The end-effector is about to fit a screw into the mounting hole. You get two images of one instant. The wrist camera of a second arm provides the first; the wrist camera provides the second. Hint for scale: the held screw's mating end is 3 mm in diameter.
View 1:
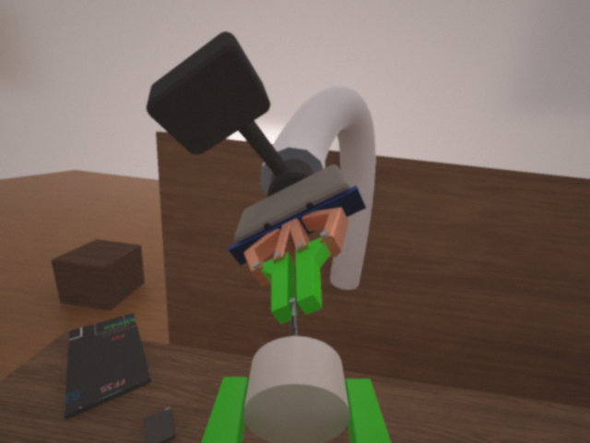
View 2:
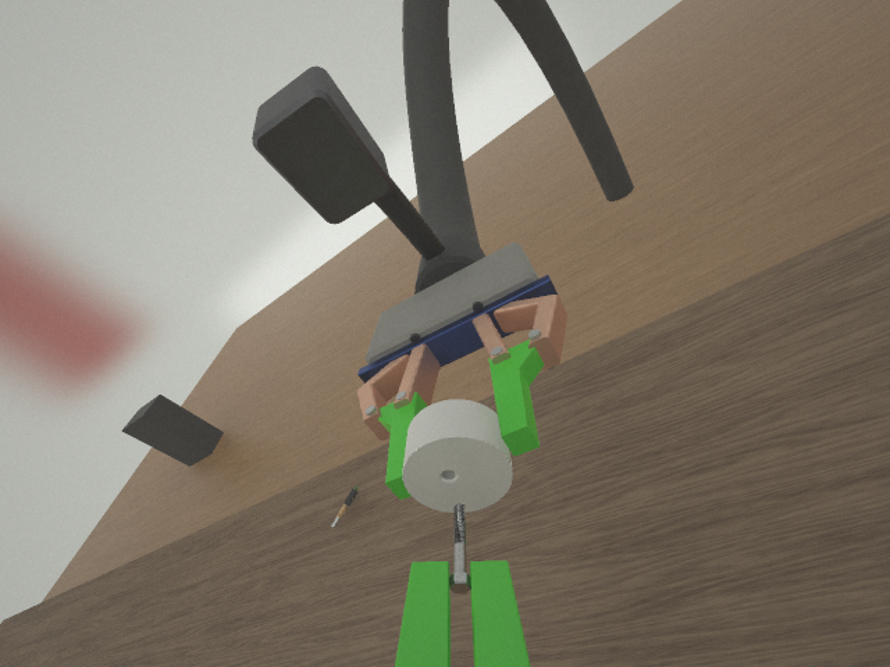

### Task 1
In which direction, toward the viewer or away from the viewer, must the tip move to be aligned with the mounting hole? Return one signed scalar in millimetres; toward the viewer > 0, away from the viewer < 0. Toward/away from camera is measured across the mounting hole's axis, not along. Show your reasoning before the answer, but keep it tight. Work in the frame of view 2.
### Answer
View 2: tip at (459, 506), mounting hole at (448, 476)
View 1: tip at (293, 338), mounting hole at (302, 365)
Let g be the gap along the axis, d the offset away from view 2's camera, and s the offset to the right in view 2
s ≈ 2.9 mm
In view 2 it looks 7.4 mm out along the axis: 0.76 g + 0.65 d - 0.01 s = 7.4
In view 1 it looks 9.2 mm out along the axis: 0.81 g - 0.52 d - 0.27 s = 9.2
Solving: g = 11.2 mm, d = -1.7 mm
Final answer: -1.7

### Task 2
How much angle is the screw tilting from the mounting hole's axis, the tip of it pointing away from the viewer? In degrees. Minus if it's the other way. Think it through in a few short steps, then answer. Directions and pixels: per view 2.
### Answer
If it were straight, the screw would be seen about 54° from end-on
It's seen about 54° from end-on
Its back end leans 54 - 54 = 0°
Final answer: 0

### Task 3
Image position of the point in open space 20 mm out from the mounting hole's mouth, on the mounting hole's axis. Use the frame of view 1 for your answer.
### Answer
(301, 321)

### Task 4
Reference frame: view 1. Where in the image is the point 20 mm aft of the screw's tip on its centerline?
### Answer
(295, 302)

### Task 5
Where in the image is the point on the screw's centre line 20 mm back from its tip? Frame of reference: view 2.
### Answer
(460, 586)

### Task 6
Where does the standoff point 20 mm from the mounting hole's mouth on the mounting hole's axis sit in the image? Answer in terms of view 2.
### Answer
(448, 542)

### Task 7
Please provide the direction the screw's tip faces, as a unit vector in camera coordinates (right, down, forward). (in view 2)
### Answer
[0.03, -0.49, 0.87]

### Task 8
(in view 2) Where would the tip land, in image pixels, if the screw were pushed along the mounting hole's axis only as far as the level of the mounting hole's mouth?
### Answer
(458, 472)

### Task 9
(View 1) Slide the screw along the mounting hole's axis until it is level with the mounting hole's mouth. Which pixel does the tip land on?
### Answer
(293, 364)
